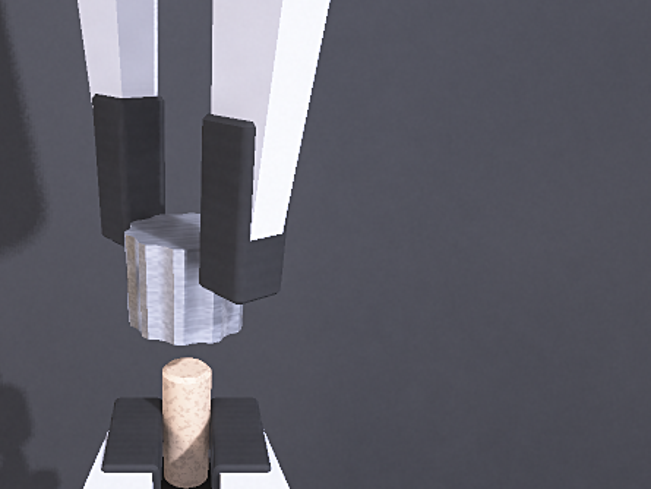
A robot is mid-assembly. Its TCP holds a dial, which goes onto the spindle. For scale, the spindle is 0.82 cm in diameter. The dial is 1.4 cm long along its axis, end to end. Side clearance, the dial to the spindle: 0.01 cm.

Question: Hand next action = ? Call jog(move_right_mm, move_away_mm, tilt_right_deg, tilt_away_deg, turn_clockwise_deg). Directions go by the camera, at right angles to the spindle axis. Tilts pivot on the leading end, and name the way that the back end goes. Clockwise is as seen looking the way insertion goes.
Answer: jog(0.1, 0.0, 0, 0, 0)

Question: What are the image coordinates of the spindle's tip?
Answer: (186, 367)

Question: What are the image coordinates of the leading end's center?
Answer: (186, 319)

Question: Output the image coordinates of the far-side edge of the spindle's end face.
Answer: (186, 357)

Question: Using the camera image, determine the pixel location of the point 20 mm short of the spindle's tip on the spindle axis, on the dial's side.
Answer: (187, 247)

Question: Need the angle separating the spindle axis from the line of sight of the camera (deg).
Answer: 61 degrees

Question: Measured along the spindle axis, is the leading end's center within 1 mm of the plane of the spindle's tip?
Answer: No

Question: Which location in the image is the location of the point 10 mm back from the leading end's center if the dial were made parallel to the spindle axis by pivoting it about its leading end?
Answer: (186, 256)

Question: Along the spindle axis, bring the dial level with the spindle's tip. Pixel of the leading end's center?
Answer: (186, 367)
